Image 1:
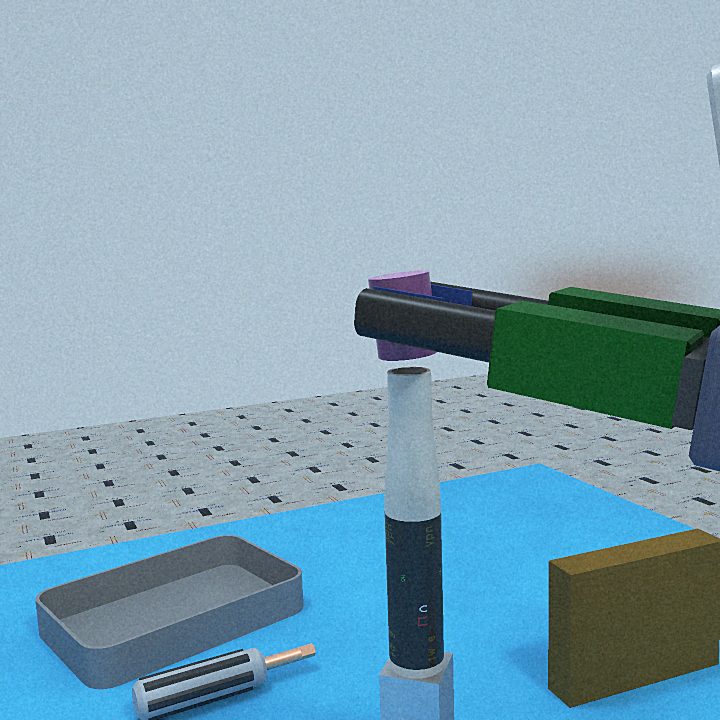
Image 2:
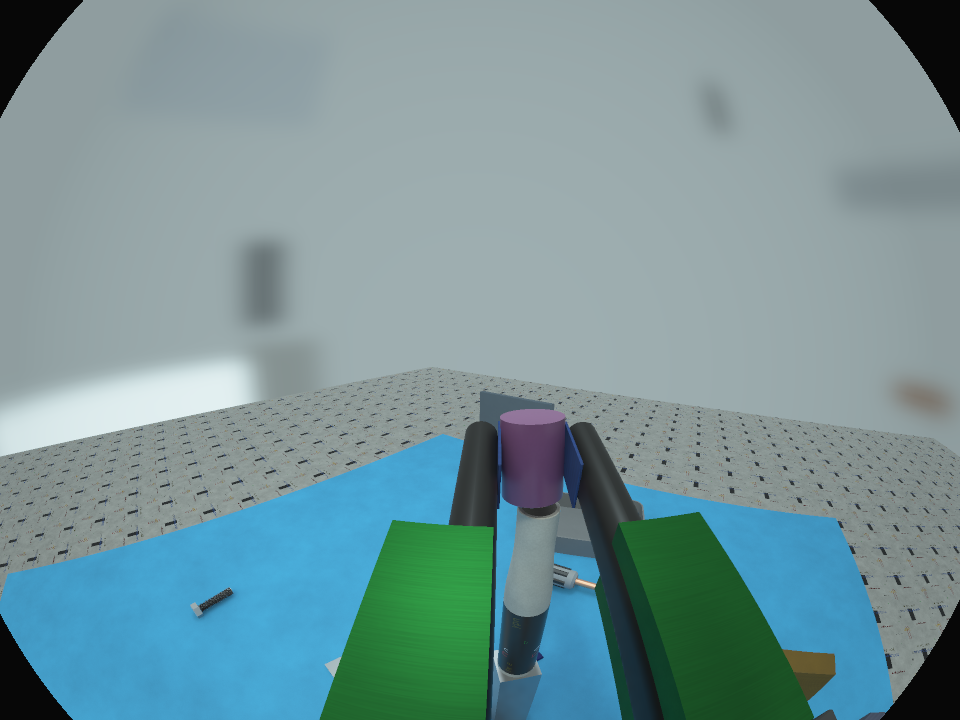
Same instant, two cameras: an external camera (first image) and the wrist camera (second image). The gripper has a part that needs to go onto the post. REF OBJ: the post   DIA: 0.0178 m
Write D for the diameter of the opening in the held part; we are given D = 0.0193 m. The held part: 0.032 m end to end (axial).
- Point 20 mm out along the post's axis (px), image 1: (407, 321)
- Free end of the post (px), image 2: (539, 506)
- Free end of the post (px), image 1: (409, 370)
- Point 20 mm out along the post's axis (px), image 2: (543, 463)

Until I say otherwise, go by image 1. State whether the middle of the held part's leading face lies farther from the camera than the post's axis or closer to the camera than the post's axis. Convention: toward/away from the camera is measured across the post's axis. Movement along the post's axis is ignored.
Closer

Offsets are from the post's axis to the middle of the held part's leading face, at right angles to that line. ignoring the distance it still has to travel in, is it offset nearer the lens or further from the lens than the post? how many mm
nearer the lens, 4.0 mm
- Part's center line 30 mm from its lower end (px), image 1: (399, 279)
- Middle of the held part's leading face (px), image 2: (532, 493)
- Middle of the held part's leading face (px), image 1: (408, 354)
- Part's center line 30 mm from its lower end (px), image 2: (532, 421)
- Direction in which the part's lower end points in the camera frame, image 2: [0.04, 1.00, 0.09]

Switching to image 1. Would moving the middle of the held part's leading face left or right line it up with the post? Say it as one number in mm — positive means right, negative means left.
+0.1
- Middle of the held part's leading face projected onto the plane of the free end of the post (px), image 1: (408, 372)
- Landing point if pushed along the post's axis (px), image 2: (530, 508)

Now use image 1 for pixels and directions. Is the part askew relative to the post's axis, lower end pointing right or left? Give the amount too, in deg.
Right, 6°

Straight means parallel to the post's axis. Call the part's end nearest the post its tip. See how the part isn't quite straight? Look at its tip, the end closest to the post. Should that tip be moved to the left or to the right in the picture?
Left
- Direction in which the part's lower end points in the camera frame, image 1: [0.13, 0.98, 0.17]

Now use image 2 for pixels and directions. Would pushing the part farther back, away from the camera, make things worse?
No

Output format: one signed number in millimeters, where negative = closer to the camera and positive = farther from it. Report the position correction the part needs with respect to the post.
2.4
